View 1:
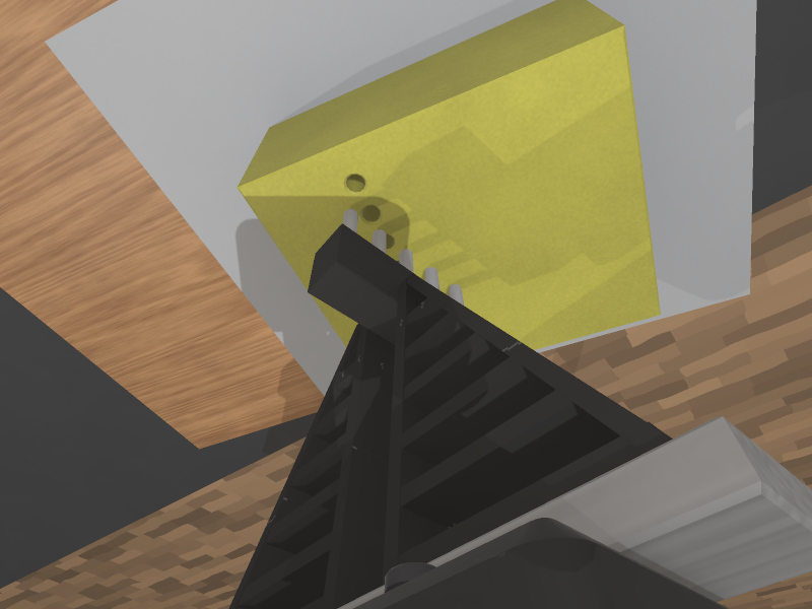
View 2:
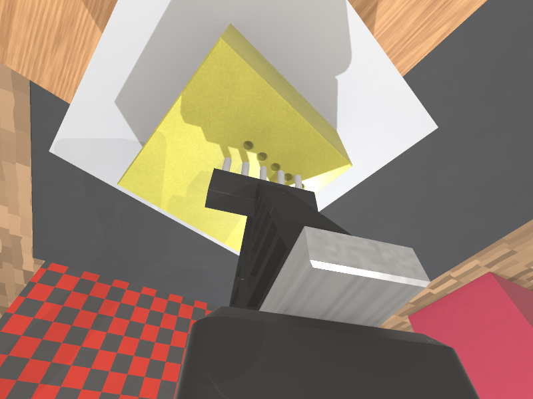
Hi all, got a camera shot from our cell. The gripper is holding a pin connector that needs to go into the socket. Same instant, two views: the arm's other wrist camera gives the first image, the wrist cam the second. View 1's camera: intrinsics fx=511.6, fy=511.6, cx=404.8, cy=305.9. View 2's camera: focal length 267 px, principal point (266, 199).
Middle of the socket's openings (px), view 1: (385, 242)
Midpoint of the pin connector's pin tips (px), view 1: (405, 254)
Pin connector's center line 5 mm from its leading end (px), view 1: (406, 266)
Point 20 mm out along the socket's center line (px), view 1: (383, 296)
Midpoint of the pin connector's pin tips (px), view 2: (263, 168)
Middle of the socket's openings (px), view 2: (275, 167)
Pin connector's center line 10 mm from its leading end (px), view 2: (263, 182)
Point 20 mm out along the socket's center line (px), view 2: (276, 195)
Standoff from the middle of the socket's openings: 1.3 mm
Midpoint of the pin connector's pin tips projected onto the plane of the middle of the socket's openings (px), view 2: (263, 167)
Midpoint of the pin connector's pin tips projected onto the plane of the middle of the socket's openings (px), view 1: (405, 251)

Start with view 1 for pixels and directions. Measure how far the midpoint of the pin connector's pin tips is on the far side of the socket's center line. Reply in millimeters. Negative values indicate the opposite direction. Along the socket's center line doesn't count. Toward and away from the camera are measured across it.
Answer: 2.3

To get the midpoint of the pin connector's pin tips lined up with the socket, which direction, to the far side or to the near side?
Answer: Near side

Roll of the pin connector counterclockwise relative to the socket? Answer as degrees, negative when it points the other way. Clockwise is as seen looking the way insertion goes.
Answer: 27

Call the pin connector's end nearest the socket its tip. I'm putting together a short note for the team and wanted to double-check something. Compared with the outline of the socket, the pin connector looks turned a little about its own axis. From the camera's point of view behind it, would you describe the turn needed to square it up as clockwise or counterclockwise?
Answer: Clockwise

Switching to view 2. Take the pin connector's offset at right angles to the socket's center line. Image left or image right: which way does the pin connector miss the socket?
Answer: Image left
